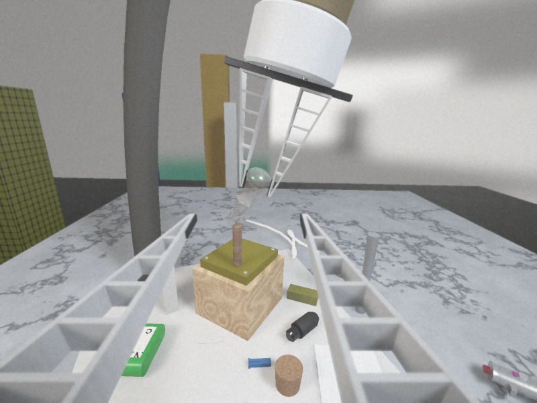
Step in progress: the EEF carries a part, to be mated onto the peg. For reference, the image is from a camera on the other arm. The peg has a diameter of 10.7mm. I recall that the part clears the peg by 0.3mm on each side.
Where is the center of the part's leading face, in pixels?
[231, 221]
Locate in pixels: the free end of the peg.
[237, 224]
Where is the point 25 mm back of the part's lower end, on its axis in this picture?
[242, 204]
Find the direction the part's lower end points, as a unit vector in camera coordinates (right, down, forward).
[-0.52, 0.76, 0.39]
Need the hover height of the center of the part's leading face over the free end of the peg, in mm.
4
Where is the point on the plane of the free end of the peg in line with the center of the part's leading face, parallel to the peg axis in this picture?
[231, 224]
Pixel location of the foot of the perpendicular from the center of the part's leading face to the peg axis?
[237, 221]
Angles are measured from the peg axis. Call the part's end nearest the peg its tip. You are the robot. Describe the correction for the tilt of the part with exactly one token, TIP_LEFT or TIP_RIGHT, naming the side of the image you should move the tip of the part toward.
TIP_RIGHT
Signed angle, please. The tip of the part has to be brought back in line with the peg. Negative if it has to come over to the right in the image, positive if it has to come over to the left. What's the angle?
-28.2°
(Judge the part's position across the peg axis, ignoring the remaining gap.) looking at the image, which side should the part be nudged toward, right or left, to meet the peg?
right
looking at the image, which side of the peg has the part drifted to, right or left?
left
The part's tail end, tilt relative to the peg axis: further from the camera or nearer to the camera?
nearer
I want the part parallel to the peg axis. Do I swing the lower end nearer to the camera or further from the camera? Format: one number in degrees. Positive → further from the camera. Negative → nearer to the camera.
-12.7
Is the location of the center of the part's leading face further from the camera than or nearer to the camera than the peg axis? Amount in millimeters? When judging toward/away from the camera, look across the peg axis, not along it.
Hard to tell from this view: probably between 7 mm nearer and 5 mm further. I'd look again from closer, or from another side.
